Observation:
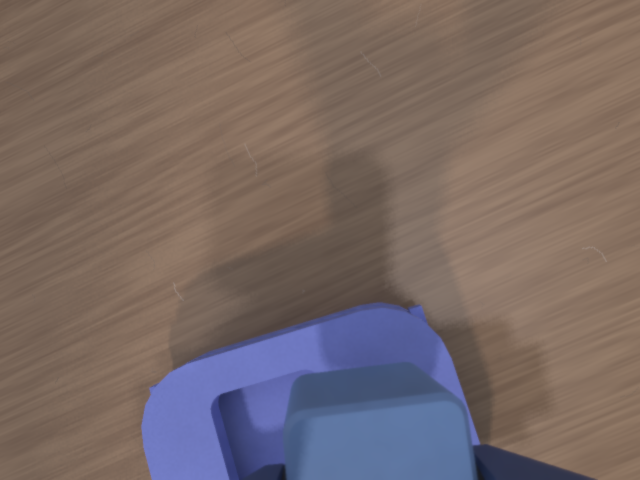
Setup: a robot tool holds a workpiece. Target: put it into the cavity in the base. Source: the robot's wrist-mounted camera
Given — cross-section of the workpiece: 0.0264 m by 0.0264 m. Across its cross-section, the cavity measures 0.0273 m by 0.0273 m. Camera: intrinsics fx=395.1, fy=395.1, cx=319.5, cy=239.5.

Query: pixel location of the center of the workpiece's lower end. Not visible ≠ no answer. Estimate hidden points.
[362, 435]

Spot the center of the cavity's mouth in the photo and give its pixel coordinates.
[278, 440]

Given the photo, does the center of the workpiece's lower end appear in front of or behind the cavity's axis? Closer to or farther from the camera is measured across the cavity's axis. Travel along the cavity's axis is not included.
in front

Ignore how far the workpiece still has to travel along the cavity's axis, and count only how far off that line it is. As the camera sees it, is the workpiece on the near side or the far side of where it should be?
the near side

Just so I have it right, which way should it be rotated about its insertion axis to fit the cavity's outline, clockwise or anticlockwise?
Anticlockwise

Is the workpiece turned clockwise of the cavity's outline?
Yes.

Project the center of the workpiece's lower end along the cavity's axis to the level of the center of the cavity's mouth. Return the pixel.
[362, 413]

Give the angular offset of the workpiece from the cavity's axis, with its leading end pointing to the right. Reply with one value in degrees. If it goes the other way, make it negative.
-6

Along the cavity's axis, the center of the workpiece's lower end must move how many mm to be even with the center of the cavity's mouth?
11.5 mm

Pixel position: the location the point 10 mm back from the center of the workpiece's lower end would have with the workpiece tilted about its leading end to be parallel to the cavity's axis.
[363, 460]

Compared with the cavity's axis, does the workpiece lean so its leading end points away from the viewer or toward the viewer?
away

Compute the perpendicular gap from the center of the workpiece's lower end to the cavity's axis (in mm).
20.4 mm
